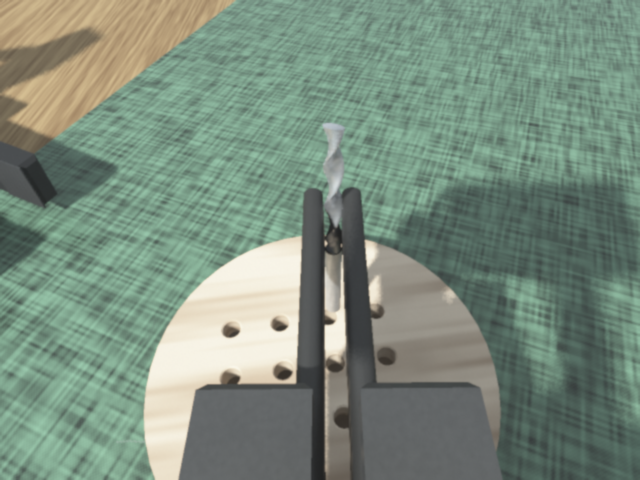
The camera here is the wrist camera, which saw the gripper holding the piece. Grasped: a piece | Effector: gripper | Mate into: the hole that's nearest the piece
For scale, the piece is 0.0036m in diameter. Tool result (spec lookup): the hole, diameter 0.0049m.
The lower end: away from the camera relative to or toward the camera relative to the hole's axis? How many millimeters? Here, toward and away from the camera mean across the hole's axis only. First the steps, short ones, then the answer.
Lower end at (333, 307), hole at (328, 316)
Gap along the axis ≈ 10.1 mm
Pushed straight in, it lands at (333, 325)
Its miss has a component of 9.5 px toward the camera
Scale that way ≈ 3.3 px/mm
Offset = 9.5 / 3.3 = 2.9 mm
Final answer: toward, 2.9 mm
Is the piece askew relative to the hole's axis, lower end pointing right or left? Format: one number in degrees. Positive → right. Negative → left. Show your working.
Lower end at (333, 307)
50 mm back along its center line: (333, 140)
If it were straight, that would be at (331, 145)
The difference has a component of 2.4 px right
At about 6.41 px/mm, that's 2.4 / 6.41 = 0.4 mm
Its upper end leans asin(0.4 / 50) = 0° that way
Final answer: 0
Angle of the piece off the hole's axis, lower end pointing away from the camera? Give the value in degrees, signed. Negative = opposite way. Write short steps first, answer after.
If it were straight, the piece would be seen about 30° from end-on
It's seen about 31° from end-on
Its upper end leans 31 - 30 = 1° away from the camera, so its lower end points toward the camera
Final answer: -1
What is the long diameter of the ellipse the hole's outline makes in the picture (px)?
18 px
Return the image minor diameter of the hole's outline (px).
16 px
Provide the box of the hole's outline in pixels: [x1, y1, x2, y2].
[319, 308, 337, 324]
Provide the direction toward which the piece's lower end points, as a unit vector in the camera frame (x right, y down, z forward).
[0.02, 0.65, 0.76]
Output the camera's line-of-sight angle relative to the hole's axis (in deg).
28 degrees
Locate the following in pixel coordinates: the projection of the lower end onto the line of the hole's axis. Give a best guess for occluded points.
(327, 297)
